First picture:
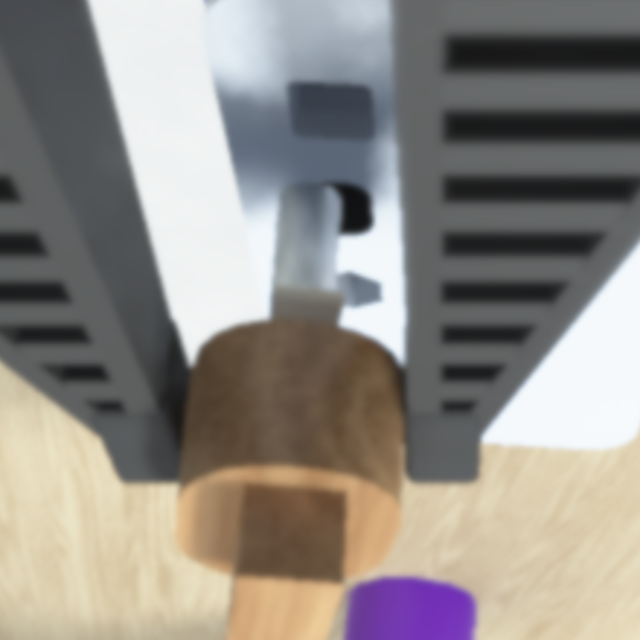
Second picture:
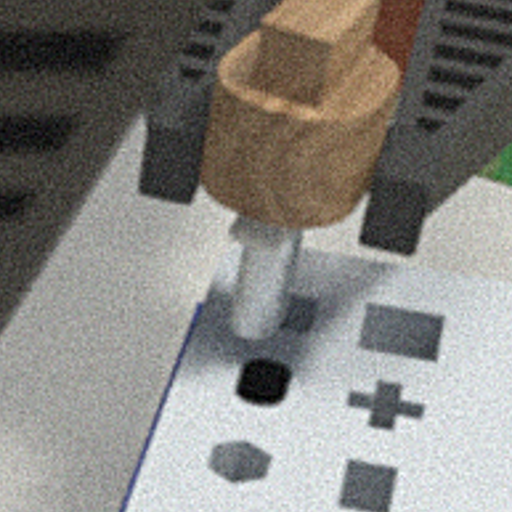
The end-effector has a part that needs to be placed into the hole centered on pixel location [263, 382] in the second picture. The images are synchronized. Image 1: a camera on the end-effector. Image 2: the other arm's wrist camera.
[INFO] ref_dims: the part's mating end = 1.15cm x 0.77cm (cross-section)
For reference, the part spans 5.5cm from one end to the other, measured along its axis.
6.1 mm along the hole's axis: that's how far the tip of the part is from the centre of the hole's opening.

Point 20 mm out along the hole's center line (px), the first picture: (325, 338)
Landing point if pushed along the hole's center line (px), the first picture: (313, 172)
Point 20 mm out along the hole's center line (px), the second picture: (276, 281)
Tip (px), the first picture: (307, 210)
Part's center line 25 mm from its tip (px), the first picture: (296, 378)
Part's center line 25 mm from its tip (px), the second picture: (284, 186)
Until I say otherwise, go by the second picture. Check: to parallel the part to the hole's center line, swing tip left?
No
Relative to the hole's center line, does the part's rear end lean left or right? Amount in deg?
4.5° right
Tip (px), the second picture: (256, 320)
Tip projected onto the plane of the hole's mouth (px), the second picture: (253, 349)
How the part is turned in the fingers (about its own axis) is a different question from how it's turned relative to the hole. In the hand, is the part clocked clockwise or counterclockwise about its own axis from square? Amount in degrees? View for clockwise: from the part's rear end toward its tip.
11.1° clockwise
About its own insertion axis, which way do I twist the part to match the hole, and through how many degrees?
Counterclockwise, through 11.1 degrees.
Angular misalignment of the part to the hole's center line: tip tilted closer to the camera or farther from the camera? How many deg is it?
2.8° closer
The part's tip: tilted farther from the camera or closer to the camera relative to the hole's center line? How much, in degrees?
2.8° closer
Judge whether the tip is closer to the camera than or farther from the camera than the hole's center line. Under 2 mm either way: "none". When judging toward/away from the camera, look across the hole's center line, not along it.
Farther
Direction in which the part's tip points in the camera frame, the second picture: [-0.08, 0.78, 0.63]
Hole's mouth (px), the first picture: (342, 210)
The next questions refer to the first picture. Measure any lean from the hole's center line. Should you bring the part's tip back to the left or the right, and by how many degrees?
The right, 3.5°
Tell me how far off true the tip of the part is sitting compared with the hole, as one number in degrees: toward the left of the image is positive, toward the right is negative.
3.5°
